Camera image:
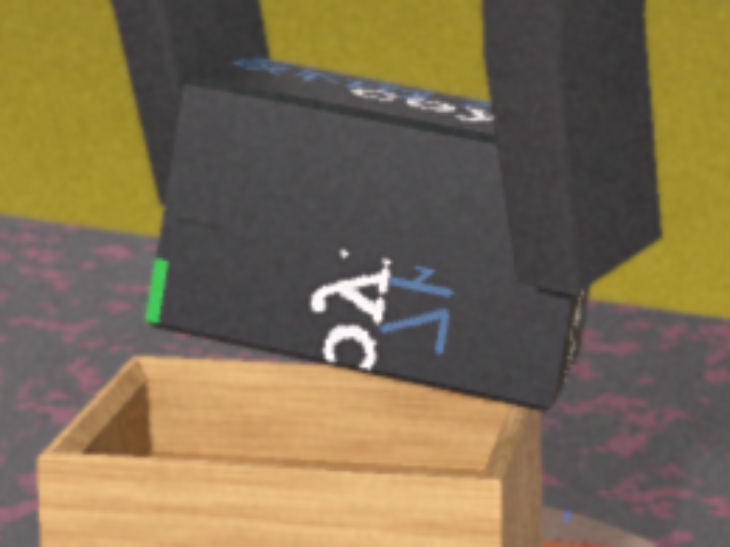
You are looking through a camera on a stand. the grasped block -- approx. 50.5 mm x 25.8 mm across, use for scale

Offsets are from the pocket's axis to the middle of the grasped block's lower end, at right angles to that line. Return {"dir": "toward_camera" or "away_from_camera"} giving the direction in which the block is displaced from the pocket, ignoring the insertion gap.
{"dir": "toward_camera"}
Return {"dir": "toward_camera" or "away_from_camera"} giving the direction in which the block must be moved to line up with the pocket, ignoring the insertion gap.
{"dir": "away_from_camera"}
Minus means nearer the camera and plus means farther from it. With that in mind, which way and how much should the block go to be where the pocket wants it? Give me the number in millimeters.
+6 mm
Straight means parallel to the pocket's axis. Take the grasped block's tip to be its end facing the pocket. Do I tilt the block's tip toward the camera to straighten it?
No.
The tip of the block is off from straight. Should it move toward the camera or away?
away
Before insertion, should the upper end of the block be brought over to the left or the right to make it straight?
left
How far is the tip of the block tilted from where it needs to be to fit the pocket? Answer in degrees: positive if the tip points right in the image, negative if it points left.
-10.7°
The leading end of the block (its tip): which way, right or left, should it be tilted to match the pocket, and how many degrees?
Right, 10.7°
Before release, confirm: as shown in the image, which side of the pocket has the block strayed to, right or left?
Right
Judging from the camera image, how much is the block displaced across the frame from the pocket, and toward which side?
9 mm toward the right
